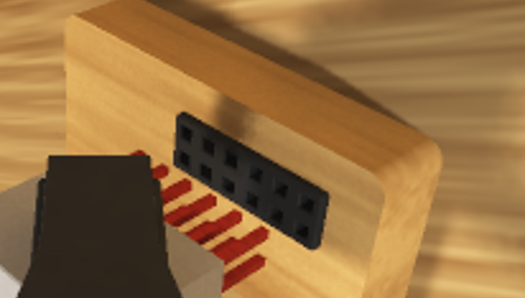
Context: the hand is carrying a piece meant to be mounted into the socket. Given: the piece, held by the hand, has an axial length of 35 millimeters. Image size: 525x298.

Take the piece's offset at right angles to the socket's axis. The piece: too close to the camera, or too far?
Too close
